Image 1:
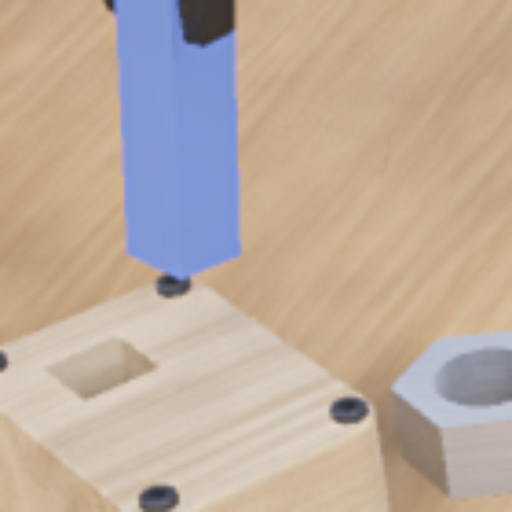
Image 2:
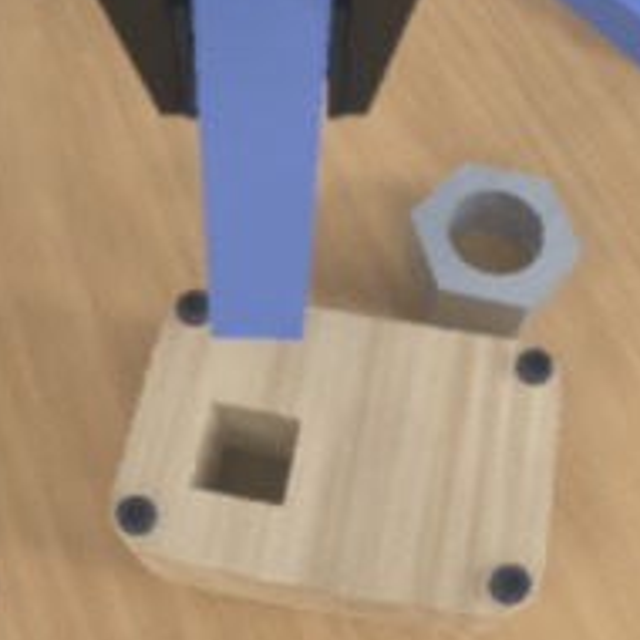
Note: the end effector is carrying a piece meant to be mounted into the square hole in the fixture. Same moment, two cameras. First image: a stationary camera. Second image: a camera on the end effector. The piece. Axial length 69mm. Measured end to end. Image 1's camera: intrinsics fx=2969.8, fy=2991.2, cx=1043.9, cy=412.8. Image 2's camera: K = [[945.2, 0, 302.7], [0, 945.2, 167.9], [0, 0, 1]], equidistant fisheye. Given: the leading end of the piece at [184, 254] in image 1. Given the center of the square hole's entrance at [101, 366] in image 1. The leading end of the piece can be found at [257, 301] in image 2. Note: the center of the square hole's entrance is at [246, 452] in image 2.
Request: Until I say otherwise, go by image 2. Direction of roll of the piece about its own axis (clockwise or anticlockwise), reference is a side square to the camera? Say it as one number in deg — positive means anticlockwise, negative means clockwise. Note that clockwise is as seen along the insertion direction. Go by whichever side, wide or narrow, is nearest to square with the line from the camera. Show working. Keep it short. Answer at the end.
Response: Across its tip, its midline runs from [213, 299] to [302, 302]
Square to the camera, that would run from [213, 300] to [302, 301]
So it's rolled about 1° clockwise
=> -1

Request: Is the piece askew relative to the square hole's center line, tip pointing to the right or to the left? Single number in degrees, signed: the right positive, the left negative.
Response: -4

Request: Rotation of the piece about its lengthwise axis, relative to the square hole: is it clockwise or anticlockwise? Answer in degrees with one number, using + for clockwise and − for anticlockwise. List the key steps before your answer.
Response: Across its tip, its midline runs from [213, 299] to [302, 302]
Matched to the square hole, that would run from [214, 292] to [301, 309]
So it's rolled about 11° anticlockwise
=> -11

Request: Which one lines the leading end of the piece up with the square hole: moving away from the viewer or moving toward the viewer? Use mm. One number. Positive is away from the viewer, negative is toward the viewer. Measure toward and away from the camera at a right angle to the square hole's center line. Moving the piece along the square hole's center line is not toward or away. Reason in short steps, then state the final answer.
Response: Image 2: tip at [257, 301], square hole at [246, 452]
Image 1: tip at [184, 254], square hole at [101, 366]
Let g be the gap along the axis, d the offset away from image 2's camera, and s the offset to the right in image 2
s ≈ 5.5 mm
In image 2 it looks 24.2 mm out along the axis: 0.31 g + 0.95 d - 0.05 s = 24.2
In image 1 it looks 17.8 mm out along the axis: 0.86 g + 0.35 d - 0.38 s = 17.8
Solving: g = 14.6 mm, d = 21.0 mm
=> -21.0

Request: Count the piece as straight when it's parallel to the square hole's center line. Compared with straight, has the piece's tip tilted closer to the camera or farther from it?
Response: Closer to the camera.

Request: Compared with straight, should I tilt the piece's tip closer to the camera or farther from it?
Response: Farther from the camera.
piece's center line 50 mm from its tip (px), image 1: [175, 9]
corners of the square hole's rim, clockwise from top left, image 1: [42, 366], [118, 334], [161, 366], [84, 400]
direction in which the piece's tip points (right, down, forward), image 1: [-0.11, 0.87, 0.48]
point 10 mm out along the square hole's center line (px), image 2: [242, 433]
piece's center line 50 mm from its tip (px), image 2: [261, 75]
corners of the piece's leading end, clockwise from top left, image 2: [215, 263], [302, 266], [302, 340], [210, 337]
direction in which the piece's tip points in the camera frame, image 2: [-0.04, 0.67, 0.74]
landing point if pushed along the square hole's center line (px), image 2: [261, 337]
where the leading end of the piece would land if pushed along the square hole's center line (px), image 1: [196, 319]
